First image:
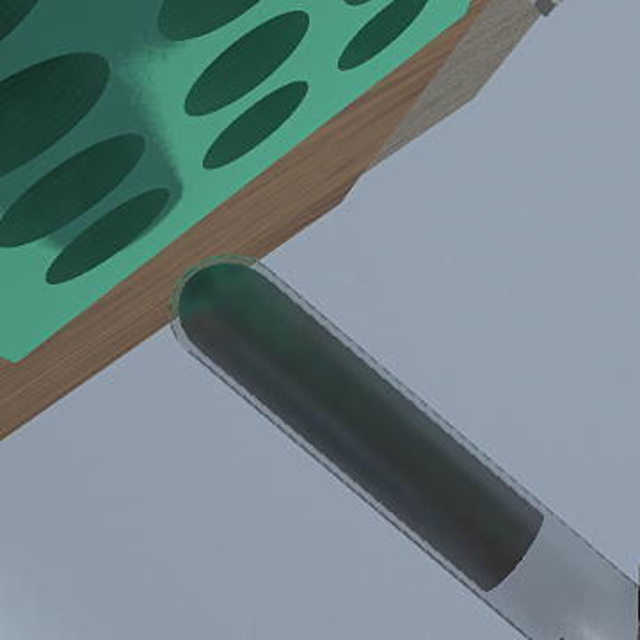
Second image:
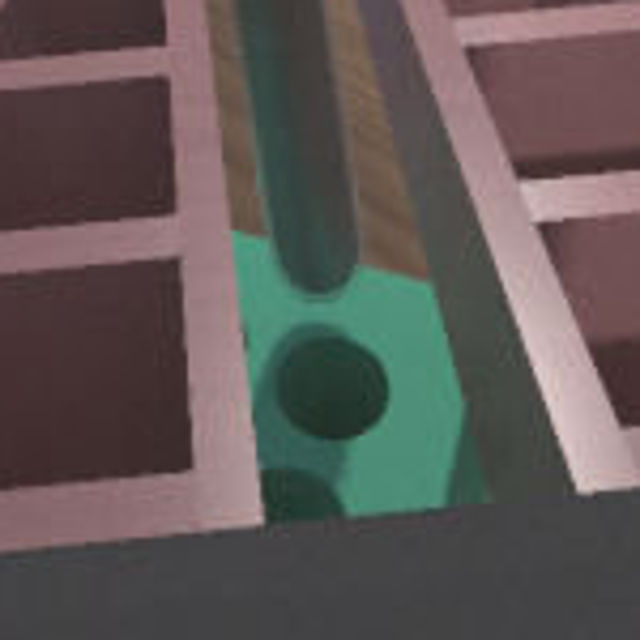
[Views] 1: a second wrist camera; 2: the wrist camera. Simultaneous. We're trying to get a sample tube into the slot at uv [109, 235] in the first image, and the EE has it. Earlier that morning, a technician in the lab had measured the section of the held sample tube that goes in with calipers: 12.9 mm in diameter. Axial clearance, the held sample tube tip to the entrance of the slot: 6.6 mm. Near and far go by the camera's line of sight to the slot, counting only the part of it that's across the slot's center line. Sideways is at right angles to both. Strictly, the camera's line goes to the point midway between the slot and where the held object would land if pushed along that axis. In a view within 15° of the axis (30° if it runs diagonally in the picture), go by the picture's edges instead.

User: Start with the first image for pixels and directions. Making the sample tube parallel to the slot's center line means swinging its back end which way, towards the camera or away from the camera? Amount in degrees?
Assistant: Towards, 3°

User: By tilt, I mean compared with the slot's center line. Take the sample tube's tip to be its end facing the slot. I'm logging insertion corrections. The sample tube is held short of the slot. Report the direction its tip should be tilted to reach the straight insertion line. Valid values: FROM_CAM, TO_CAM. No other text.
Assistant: FROM_CAM

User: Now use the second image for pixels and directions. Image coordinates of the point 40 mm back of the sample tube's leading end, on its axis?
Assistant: [283, 32]

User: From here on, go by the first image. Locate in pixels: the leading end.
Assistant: [186, 273]

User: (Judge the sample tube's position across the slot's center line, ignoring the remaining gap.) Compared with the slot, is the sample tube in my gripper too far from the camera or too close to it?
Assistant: It's too far from the camera.

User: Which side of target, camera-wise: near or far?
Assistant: Far.

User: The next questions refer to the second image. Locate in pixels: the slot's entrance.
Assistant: [331, 386]

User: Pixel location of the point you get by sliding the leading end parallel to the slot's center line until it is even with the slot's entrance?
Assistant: [325, 323]

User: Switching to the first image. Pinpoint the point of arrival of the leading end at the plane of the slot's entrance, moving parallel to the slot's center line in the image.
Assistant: [148, 232]

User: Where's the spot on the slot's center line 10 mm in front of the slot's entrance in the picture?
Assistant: [173, 303]

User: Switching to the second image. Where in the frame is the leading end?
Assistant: [323, 287]

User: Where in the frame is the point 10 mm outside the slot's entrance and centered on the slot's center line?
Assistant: [328, 329]

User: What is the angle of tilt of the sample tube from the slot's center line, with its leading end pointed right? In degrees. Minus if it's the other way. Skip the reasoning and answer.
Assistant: +5

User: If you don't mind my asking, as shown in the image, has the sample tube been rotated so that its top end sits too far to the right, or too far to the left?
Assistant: Its top end sits 5° too far to the left.
